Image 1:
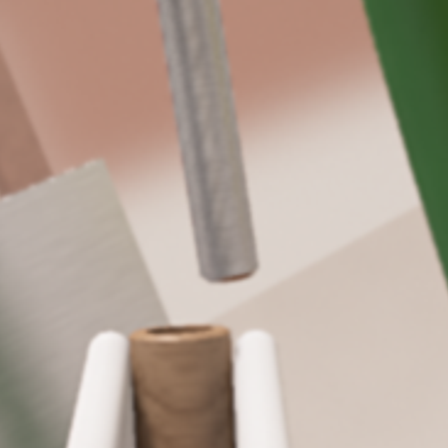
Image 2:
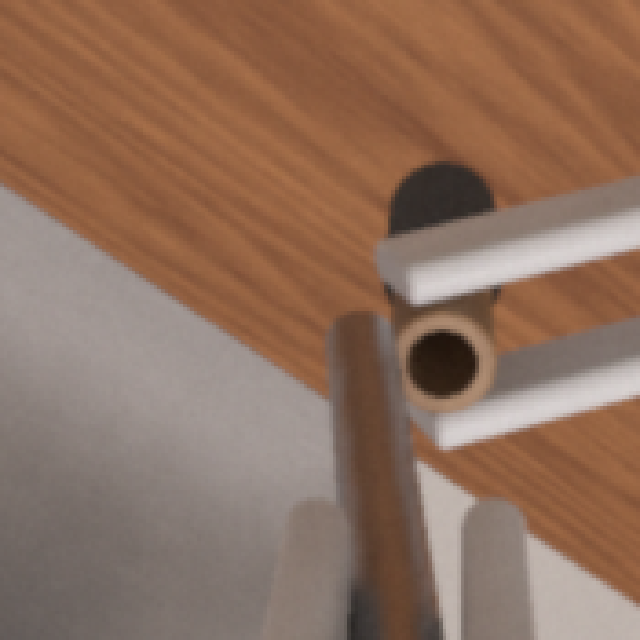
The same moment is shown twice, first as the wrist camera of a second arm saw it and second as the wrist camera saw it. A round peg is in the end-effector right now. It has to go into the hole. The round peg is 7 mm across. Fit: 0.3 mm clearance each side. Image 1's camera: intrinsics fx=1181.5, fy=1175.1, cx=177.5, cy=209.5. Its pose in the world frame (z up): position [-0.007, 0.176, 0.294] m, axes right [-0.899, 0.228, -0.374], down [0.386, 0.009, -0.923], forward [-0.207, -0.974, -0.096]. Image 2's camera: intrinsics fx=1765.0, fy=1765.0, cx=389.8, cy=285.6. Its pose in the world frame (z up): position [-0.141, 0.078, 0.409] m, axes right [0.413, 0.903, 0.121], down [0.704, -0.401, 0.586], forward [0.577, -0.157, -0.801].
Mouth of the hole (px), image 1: (180, 330)
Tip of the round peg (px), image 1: (230, 279)
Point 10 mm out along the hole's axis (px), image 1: (175, 238)
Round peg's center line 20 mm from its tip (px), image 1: (204, 106)
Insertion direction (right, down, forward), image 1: [0.05, 1.00, 0.02]
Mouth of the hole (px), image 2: (442, 364)
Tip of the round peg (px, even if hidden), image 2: (360, 338)
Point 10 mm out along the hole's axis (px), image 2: (442, 401)
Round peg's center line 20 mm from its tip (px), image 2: (371, 434)
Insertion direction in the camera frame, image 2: [0.03, -0.32, 0.95]
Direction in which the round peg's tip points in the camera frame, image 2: [-0.07, -0.40, 0.92]
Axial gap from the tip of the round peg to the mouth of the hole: 0.0047 m
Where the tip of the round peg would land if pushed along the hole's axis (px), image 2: (362, 322)
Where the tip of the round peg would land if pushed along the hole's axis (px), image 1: (232, 320)
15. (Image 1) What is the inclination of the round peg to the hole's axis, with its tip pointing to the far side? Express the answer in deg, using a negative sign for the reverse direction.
4
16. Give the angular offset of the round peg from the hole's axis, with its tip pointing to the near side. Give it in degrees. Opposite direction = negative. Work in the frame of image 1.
-4
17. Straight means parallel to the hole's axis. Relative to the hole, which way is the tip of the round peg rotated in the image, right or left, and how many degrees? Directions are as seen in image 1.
Right, 6 degrees
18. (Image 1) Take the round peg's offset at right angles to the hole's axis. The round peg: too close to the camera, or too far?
Too far
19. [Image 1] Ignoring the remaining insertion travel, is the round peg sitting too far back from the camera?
Yes.
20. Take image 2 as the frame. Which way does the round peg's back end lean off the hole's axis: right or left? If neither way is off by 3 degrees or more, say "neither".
Right
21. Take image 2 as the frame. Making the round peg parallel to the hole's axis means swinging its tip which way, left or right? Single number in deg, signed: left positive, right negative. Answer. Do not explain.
-6
